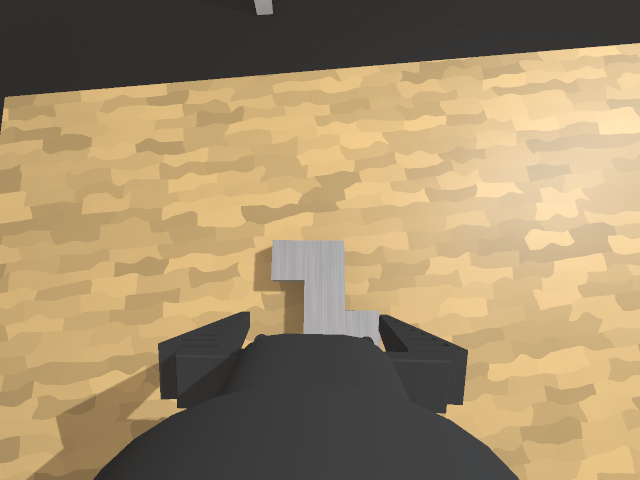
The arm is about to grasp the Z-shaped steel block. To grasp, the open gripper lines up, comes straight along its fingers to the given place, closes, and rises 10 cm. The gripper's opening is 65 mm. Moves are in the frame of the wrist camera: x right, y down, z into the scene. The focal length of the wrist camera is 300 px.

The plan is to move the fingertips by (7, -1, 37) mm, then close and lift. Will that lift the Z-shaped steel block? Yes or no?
No

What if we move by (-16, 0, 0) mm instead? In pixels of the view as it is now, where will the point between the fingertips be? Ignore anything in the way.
(282, 320)

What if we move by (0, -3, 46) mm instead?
(315, 298)
